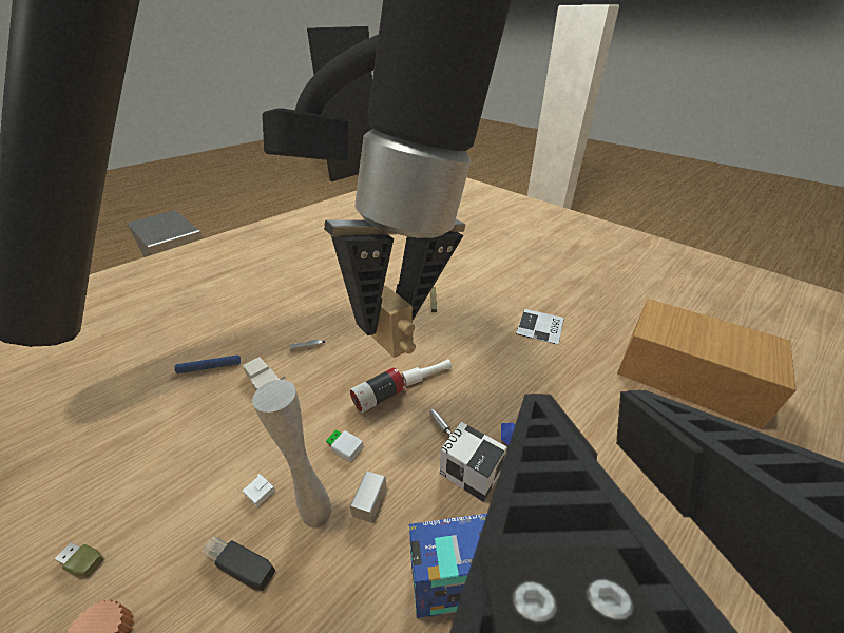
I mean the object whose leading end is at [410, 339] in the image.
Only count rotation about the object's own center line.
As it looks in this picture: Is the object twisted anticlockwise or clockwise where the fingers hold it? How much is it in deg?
anticlockwise, 14.3 deg
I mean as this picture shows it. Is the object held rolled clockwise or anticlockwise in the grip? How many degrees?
anticlockwise, 14.3 deg
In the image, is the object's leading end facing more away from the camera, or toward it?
toward
